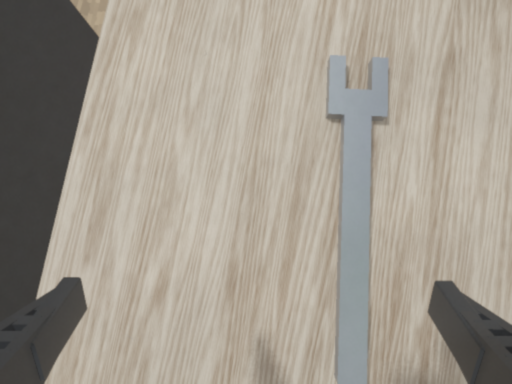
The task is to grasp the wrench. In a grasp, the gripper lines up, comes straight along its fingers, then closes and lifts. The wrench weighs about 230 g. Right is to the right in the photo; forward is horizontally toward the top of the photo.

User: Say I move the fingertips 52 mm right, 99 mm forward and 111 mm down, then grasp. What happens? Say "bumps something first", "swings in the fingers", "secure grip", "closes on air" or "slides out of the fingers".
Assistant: secure grip

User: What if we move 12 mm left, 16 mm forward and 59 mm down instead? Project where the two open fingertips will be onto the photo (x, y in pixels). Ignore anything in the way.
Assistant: (121, 232) and (335, 234)

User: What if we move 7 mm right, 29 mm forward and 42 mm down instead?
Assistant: (156, 197) and (393, 199)

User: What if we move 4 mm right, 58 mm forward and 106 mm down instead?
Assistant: (183, 159) and (346, 160)

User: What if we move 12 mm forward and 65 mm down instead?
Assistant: (153, 244) and (361, 245)

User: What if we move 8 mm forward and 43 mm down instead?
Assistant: (137, 254) and (377, 256)

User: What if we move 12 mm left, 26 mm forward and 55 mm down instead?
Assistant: (120, 209) and (338, 211)
